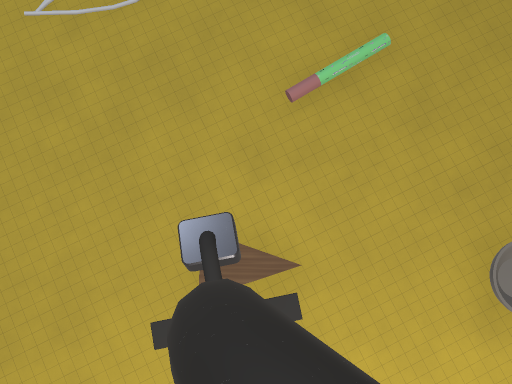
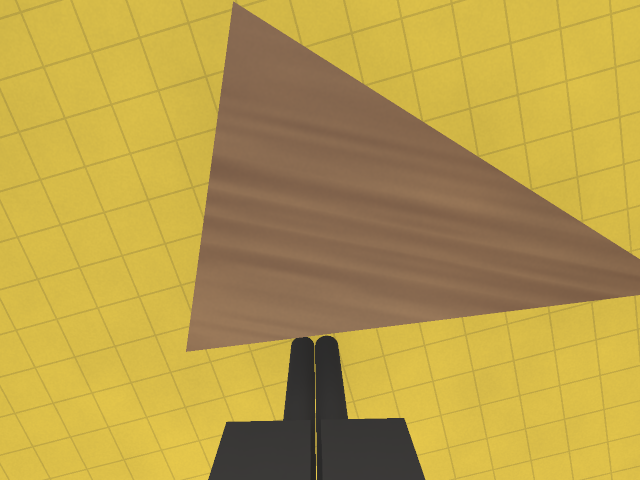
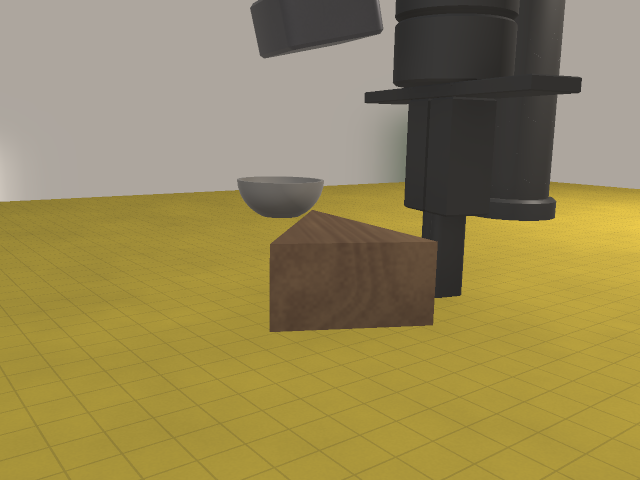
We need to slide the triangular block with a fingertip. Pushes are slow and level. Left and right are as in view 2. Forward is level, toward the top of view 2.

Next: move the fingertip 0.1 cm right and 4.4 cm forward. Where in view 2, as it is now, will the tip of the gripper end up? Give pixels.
(318, 229)

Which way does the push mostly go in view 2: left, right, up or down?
up

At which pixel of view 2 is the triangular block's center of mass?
(364, 213)

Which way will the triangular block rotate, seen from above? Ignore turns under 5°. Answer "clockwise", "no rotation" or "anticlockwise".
clockwise
